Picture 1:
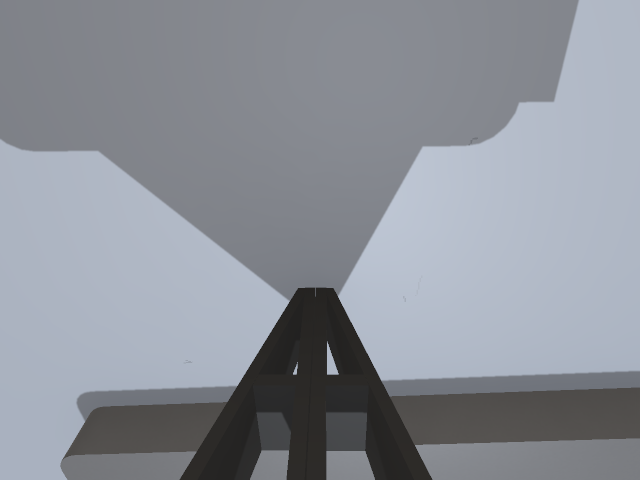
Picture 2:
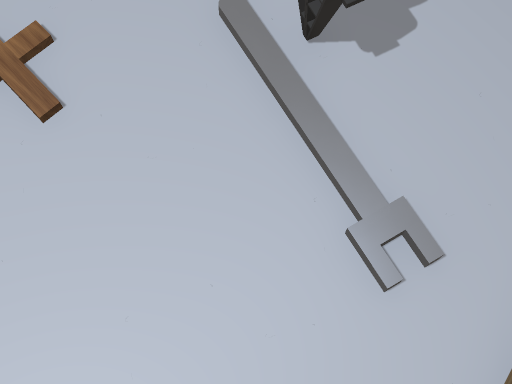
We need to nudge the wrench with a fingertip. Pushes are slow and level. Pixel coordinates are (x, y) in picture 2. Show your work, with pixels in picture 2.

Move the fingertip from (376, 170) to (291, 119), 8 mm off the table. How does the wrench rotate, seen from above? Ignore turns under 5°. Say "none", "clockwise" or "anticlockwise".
Center of mass: (322, 139)
Looking along the push, its line passes 1 mm right of the center of mass.
That leaves almost no lever to turn it.
Answer: none
